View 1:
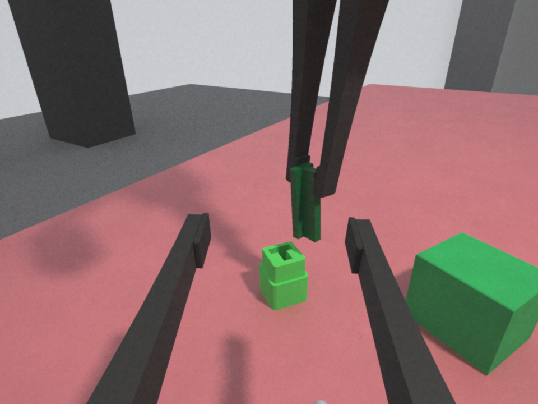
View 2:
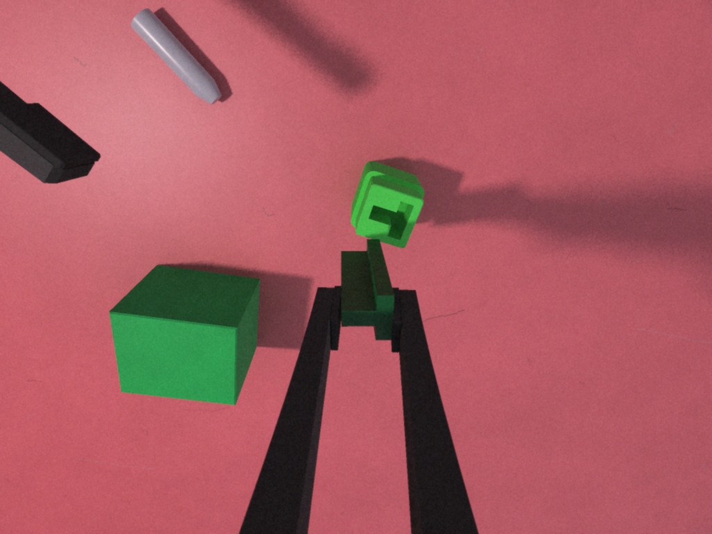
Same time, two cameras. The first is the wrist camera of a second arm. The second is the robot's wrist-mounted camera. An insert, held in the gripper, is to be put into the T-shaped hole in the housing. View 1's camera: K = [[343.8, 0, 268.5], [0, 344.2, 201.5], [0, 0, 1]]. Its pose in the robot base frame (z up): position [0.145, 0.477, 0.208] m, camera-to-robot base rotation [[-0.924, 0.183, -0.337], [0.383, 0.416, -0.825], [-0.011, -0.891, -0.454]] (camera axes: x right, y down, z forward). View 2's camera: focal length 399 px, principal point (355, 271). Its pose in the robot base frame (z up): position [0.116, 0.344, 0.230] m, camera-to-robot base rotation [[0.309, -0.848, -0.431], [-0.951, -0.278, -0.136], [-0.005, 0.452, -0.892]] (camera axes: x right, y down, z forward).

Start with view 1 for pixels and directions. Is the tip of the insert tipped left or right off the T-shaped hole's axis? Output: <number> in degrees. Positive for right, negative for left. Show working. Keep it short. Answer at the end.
Tip at (309, 236)
30 mm back along its center line: (308, 191)
If it were straight, that would be at (311, 191)
The difference has a component of 3.2 px left
At about 1.78 px/mm, that's 3.2 / 1.78 = 1.8 mm
Its back end leans asin(1.8 / 30) = 3° that way, so its tip points right
Final answer: 3
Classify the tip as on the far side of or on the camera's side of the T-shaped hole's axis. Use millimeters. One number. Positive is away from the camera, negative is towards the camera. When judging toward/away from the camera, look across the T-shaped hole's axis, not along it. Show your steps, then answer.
View 1: tip at (309, 236), T-shaped hole at (283, 253)
View 2: tip at (359, 257), T-shaped hole at (389, 217)
Let g be the gap along the axis, d the offset away from view 1's camera, and s the offset to the right in view 1
s ≈ 15.7 mm
In view 1 it looks 10.2 mm out along the axis: 0.81 g + 0.58 d - 0.03 s = 10.2
In view 2 it looks 11.9 mm out along the axis: 0.34 g + 0.81 d + 0.49 s = 11.9
Solving: g = 13.5 mm, d = -0.5 mm
Final answer: -0.5
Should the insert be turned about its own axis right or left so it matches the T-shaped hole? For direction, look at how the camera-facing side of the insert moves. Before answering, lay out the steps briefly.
Across its tip, its midline runs from (301, 232) to (318, 240)
Matched to the T-shaped hole, that would run from (303, 231) to (315, 242)
So it's rolled about 17° right
Final answer: Left
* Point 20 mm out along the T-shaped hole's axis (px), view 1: (283, 225)
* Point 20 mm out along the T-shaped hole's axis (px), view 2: (393, 236)
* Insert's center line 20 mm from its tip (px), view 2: (362, 280)
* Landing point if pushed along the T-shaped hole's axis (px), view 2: (359, 243)
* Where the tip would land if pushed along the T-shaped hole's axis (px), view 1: (308, 254)
